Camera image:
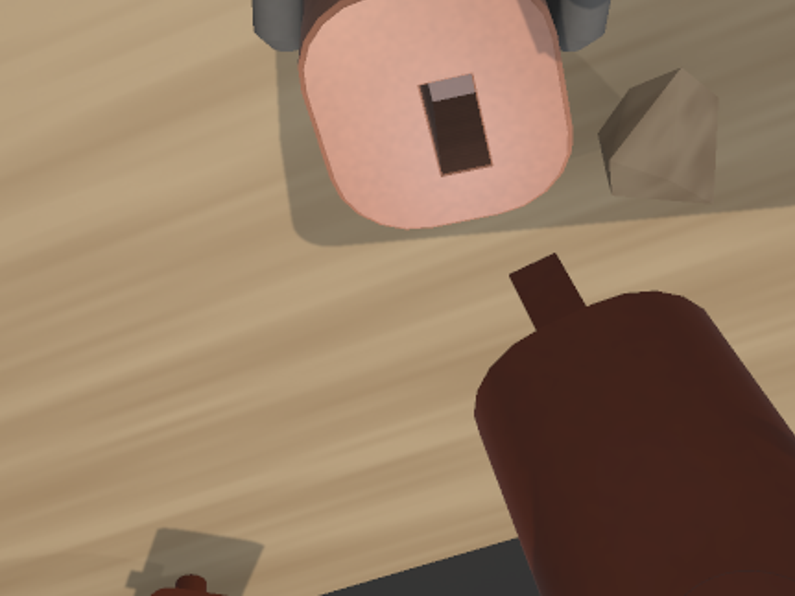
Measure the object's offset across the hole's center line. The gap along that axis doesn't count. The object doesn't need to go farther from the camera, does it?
Yes, it does.
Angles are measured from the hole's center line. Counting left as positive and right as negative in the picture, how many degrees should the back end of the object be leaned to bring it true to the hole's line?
10°
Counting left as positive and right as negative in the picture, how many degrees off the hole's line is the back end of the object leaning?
-10°
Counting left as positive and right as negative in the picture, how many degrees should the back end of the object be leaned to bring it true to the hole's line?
10°
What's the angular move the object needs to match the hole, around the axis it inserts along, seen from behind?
10 degrees clockwise
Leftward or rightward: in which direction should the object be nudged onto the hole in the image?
Leftward
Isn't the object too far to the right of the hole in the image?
Yes
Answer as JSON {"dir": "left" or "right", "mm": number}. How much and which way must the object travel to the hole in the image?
{"dir": "left", "mm": 3.9}
